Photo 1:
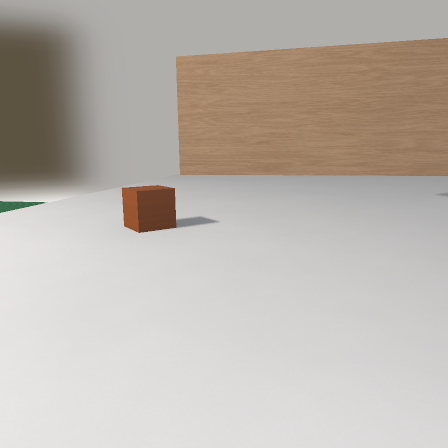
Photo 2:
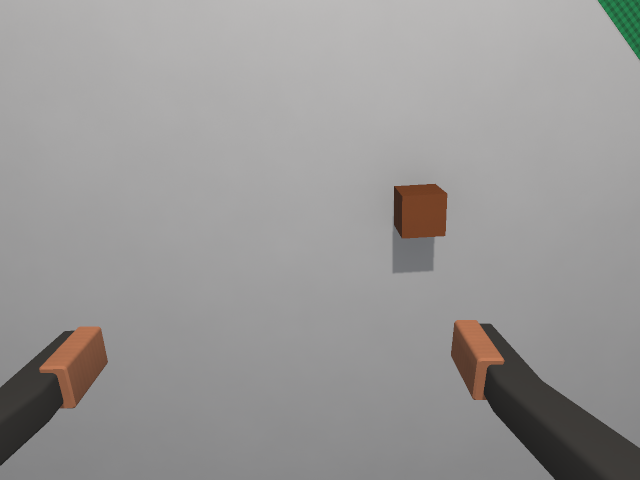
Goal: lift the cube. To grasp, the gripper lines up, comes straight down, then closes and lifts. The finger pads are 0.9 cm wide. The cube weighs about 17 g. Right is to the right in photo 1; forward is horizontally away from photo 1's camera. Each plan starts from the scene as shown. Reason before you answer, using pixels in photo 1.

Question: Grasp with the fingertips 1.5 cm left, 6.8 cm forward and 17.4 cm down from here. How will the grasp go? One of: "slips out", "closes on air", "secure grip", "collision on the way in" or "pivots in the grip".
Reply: Open fingertips: (151, 224) and (213, 251)
Their height above the table: -0.6 cm
Way in: a finger hits the table at (205, 243).
Answer: collision on the way in

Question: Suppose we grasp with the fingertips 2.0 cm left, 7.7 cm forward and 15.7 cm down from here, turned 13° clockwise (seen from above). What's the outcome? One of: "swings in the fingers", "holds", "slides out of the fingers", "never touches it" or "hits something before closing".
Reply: Open fingertips: (159, 199) and (187, 221)
Their height above the table: 1.1 cm
Way in: clear.
The fingers overlap it by 1.6 cm from their tips.
They meet a corner or a slope.
That's too steep for friction to hold.
Answer: slides out of the fingers

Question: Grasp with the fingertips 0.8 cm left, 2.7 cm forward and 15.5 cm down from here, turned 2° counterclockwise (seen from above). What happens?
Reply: Open fingertips: (146, 208) and (229, 234)
Their height above the table: 1.3 cm
Way in: a finger hits the cube at (134, 188).
Answer: A finger hits the cube on the way in.
